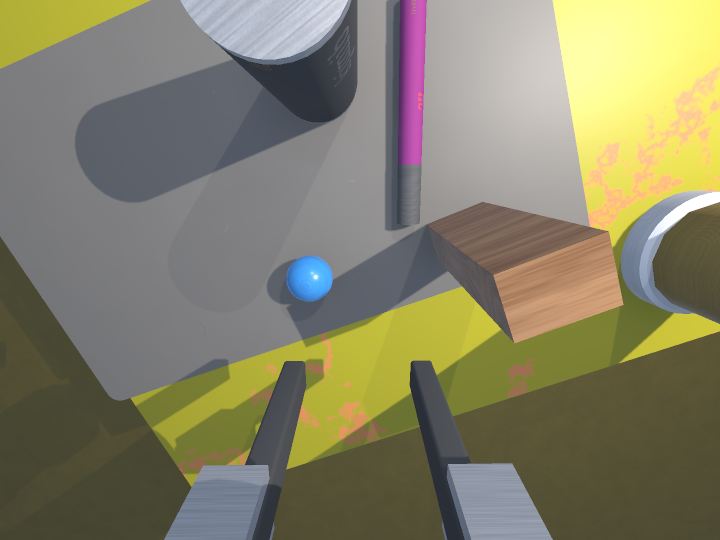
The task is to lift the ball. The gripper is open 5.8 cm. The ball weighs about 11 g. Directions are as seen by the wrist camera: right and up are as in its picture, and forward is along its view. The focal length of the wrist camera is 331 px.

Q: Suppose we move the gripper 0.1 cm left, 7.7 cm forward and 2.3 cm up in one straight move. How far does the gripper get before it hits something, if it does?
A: All the way
